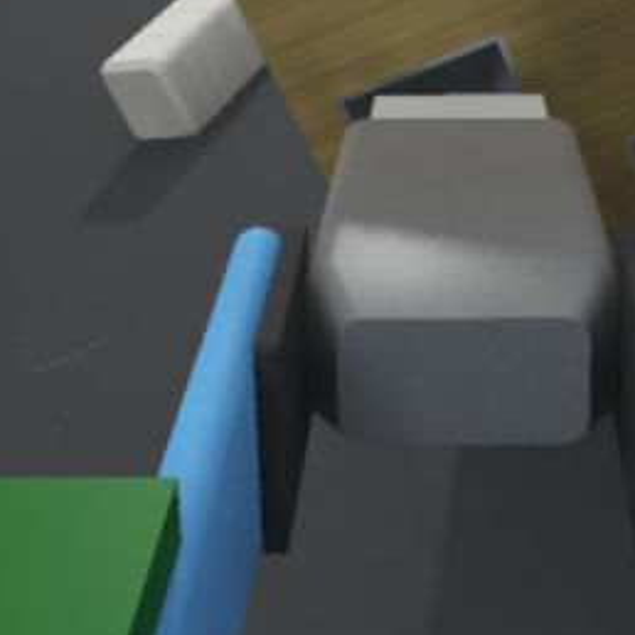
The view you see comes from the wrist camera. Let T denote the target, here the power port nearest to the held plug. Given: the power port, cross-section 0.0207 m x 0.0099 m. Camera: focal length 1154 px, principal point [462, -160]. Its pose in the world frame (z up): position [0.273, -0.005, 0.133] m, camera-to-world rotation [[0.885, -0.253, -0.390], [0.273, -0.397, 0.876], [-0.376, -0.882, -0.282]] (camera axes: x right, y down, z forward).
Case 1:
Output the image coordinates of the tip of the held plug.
[458, 132]

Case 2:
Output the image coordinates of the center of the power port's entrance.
[434, 104]

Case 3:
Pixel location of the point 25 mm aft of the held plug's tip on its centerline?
[460, 215]

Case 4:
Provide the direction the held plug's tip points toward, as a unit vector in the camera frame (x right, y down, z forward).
[-0.01, -0.08, 1.00]

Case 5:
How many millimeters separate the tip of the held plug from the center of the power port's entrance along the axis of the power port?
4.6 mm

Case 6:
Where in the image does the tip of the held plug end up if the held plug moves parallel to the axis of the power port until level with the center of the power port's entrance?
[456, 113]

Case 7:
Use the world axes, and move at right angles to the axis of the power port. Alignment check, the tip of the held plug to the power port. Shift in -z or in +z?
+z

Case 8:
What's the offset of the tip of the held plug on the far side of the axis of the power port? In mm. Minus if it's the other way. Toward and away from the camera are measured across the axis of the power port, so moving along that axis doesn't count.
1.7

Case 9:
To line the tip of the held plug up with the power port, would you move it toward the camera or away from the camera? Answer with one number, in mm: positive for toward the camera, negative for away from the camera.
1.7

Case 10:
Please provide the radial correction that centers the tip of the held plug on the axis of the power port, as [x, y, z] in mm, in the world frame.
[-1.8, -0.7, 2.4]

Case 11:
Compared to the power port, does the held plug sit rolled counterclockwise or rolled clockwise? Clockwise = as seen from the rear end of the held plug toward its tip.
Clockwise

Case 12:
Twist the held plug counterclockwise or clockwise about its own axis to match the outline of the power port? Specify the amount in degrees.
22.6° counterclockwise

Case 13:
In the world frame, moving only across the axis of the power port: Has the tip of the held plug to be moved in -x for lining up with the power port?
Yes

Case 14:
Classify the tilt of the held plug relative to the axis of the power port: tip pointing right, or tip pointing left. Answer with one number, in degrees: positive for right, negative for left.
2.2

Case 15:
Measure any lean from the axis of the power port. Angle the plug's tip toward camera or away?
toward

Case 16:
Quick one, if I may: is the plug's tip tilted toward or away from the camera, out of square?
Away

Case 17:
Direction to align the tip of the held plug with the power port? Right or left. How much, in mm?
2.6 mm left

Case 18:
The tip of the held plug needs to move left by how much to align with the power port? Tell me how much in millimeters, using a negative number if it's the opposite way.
2.6
